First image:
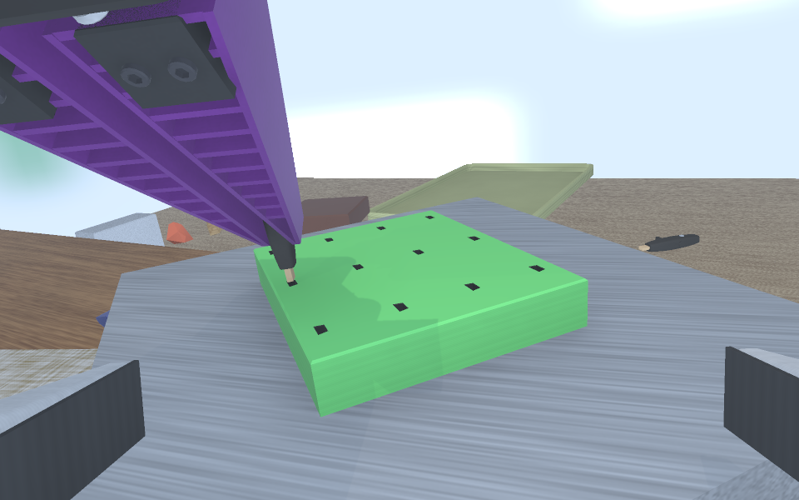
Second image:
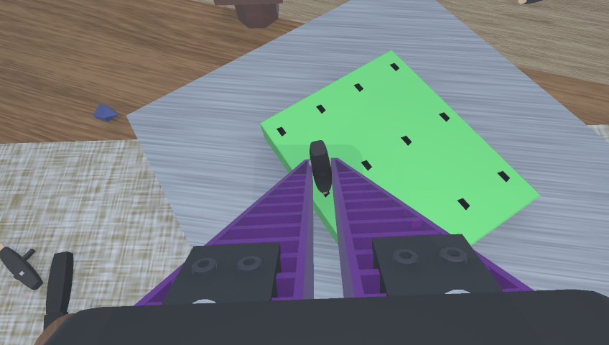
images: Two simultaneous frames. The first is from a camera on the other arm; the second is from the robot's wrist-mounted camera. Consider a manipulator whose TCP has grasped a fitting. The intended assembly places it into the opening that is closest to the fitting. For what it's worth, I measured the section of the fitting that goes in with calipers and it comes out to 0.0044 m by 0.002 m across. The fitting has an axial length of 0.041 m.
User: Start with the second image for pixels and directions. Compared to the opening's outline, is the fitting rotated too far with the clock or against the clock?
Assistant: with
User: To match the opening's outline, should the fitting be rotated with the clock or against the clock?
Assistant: against
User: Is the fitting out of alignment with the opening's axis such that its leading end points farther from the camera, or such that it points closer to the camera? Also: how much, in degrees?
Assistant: farther, 1.5°
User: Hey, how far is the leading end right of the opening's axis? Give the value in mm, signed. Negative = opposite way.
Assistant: 0
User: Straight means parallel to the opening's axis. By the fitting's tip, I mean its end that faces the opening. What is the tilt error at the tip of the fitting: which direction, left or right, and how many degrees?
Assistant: Right, 2.4°
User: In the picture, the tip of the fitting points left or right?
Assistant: right
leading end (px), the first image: [291, 279]
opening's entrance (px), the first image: [292, 283]
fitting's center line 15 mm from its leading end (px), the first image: [281, 238]
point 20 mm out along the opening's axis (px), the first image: [281, 226]
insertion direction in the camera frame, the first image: [0.11, 0.94, 0.33]
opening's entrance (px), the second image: [324, 191]
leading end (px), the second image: [324, 189]
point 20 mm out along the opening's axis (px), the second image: [324, 172]
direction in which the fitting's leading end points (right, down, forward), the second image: [0.11, 0.41, 0.90]
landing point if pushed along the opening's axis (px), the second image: [324, 191]
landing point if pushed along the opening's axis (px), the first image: [292, 283]
